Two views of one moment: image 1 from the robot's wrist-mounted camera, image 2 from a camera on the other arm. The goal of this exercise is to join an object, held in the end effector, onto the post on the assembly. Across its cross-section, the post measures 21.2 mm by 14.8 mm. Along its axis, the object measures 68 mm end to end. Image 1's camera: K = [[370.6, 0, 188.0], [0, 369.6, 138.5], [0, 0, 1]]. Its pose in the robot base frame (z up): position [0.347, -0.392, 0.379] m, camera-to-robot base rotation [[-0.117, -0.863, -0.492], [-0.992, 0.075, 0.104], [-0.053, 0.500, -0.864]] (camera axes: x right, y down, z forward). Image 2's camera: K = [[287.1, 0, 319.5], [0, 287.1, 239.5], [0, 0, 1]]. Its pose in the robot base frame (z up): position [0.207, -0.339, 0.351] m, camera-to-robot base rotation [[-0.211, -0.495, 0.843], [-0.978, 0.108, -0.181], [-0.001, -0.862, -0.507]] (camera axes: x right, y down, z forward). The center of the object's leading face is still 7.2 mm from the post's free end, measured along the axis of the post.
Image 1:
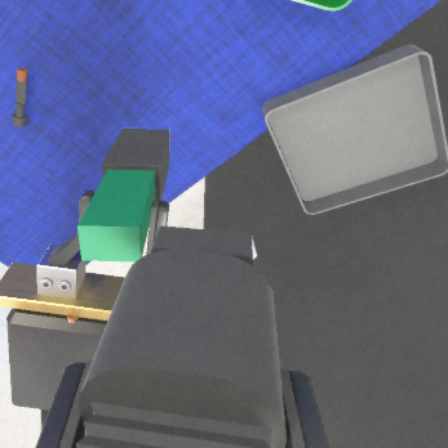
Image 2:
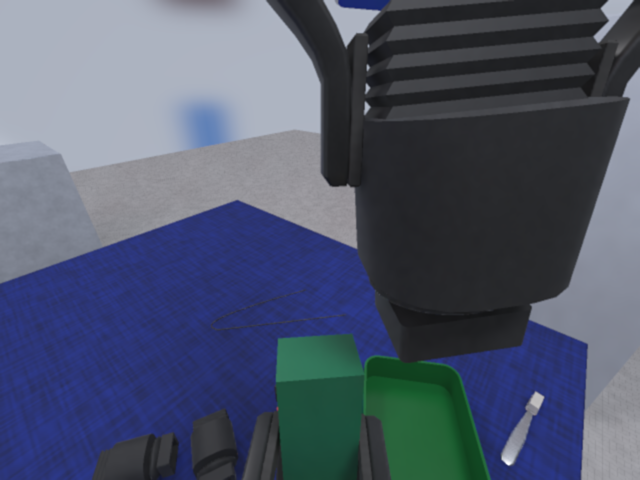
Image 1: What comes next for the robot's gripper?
Tilt the object's back end 5 degrees to the right and 3 degrees nearer to the camera, pivoting on its leading end. Move the object 32.1 mm to the left and 7.1 mm further from the camera. Then slide it straight on.
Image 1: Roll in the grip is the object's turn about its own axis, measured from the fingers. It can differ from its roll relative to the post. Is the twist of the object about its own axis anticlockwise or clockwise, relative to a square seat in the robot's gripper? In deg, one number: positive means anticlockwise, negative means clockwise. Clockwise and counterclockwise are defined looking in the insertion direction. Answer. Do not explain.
0
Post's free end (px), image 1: (109, 244)
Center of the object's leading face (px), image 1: (204, 257)
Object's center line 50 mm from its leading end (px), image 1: (180, 427)
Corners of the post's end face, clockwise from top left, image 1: (77, 225), (139, 227), (140, 262), (81, 260)
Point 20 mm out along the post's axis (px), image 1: (93, 286)
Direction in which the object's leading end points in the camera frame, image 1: [0.13, -0.41, 0.90]
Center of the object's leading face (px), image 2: (440, 321)
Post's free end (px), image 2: (318, 355)
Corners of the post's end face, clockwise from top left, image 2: (278, 338), (352, 333), (364, 374), (275, 382)
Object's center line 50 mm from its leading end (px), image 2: (462, 119)
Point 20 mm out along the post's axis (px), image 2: (317, 289)
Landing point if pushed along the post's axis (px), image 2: (436, 343)
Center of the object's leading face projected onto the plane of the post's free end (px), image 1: (204, 243)
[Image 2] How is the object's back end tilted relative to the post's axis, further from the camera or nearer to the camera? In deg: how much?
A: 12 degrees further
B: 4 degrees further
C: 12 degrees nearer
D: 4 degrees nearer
D
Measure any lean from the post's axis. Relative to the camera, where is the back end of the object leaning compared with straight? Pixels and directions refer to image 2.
Toward the camera
